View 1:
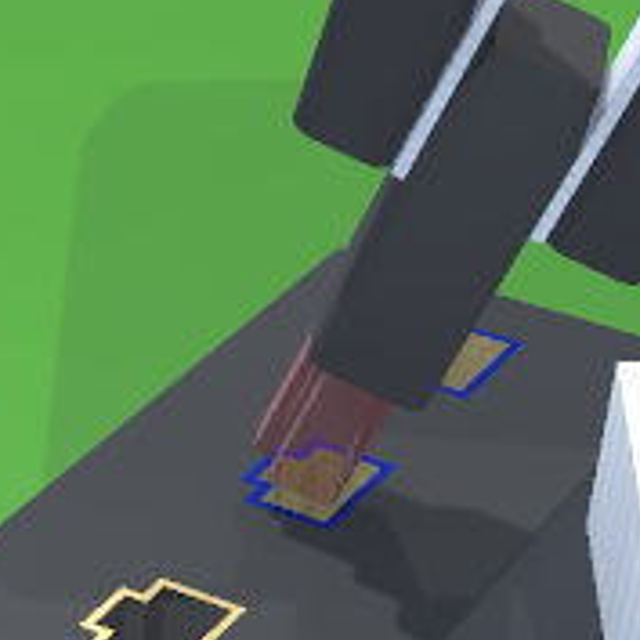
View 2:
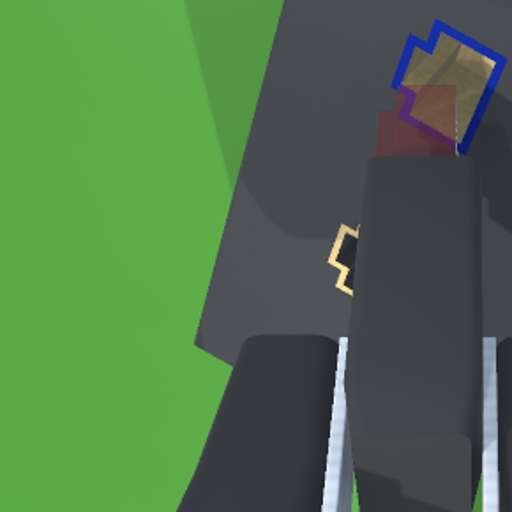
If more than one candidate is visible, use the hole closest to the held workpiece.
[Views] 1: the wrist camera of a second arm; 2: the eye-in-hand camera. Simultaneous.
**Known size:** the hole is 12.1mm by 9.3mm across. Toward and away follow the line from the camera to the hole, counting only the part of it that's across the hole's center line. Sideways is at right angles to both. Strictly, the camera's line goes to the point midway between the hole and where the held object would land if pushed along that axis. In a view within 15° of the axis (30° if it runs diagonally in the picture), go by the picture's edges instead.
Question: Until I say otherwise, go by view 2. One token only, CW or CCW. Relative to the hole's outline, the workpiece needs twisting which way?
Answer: CW
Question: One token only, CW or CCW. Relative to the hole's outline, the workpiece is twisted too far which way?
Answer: CCW
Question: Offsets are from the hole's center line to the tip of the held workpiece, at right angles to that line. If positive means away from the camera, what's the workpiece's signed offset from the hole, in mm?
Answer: +3.1 mm
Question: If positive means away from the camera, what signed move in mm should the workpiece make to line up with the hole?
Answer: -3.1 mm
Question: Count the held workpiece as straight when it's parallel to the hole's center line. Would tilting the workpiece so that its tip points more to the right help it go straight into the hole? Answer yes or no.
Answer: yes
